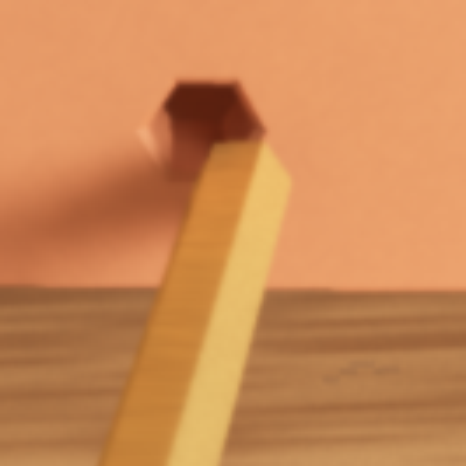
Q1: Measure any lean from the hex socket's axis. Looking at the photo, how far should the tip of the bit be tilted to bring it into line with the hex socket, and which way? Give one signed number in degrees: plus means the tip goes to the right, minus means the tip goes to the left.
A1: -10°
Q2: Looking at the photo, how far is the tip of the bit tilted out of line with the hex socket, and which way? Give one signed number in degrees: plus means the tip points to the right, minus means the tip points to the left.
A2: 10°
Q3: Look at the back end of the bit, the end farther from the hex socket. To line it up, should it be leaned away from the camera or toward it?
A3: Away
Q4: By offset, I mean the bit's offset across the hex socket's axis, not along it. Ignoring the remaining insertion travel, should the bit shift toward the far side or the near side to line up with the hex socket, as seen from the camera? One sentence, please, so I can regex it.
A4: It should shift toward the near side.
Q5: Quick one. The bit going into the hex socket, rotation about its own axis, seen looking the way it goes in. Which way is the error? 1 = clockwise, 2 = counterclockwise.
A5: 2
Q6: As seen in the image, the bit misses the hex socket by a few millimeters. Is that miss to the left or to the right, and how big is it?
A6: To the right, 2.7 mm
